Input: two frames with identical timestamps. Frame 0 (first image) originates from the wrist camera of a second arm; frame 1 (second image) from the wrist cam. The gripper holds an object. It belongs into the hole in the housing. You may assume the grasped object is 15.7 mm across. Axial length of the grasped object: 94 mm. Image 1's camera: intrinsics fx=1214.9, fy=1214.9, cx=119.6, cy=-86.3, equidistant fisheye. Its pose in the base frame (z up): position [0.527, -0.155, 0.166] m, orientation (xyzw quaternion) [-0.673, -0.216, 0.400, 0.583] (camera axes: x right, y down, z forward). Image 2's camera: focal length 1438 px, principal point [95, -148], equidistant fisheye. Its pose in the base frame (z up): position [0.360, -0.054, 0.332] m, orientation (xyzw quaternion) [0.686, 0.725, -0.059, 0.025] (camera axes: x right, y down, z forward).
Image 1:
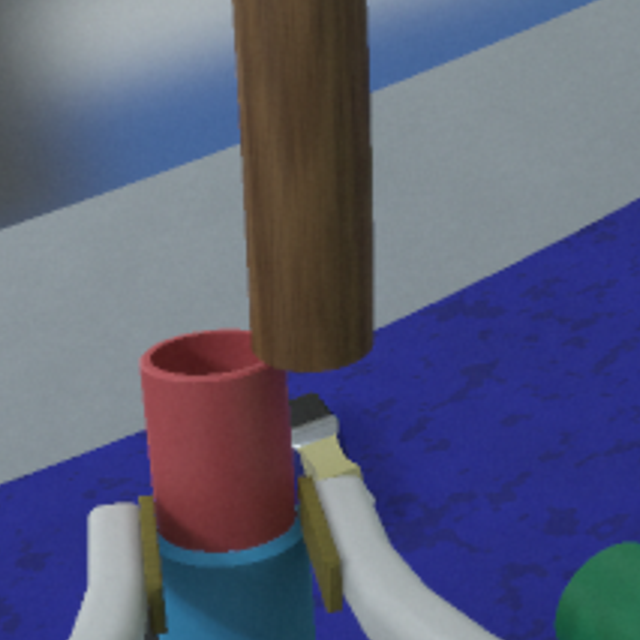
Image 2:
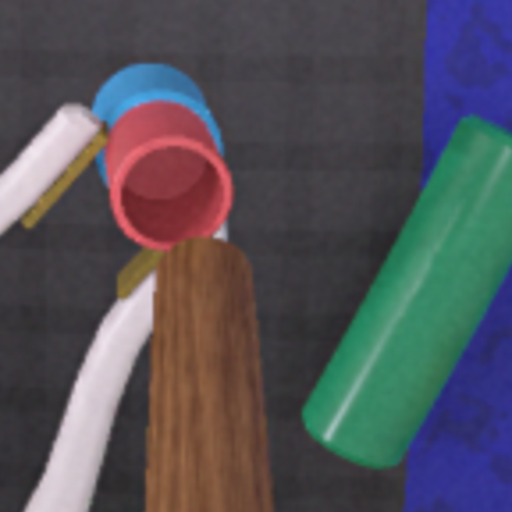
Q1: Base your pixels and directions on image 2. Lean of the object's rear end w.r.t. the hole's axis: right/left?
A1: left
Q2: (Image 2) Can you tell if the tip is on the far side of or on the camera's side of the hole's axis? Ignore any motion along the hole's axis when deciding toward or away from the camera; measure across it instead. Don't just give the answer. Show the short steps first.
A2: Image 2: tip at [203, 279], hole at [172, 195]
Image 1: tip at [312, 341], hole at [211, 352]
Let g be the gap along the axis, d the offset away from image 2's camera, and s the offset to the right in image 2
s ≈ 0.7 mm
In image 2 it looks 14.4 mm out along the axis: 0.31 g + 0.95 d - 0.01 s = 14.4
In image 1 it looks 0.0 mm out along the axis: 0.94 g - 0.17 d + 0.3 s = 0.0
Solving: g = 2.4 mm, d = 14.4 mm
Answer: far side
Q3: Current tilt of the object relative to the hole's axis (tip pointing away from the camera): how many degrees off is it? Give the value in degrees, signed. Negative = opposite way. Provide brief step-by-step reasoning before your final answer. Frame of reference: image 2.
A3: If it were straight, the object would be seen about 21° from end-on
It's seen about 28° from end-on
Its rear end leans 28 - 21 = 7° away from the camera, so its tip points towards the camera
Answer: -7
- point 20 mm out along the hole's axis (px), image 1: [198, 208]
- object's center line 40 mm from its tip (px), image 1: [301, 39]
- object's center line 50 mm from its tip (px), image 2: [208, 459]
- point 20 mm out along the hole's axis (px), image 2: [184, 235]
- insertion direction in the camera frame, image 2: [-0.04, -0.06, 1.00]
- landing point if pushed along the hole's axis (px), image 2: [201, 274]
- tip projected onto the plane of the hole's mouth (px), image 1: [313, 358]
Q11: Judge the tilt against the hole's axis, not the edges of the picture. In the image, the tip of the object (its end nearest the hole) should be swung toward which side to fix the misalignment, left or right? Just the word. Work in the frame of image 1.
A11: right
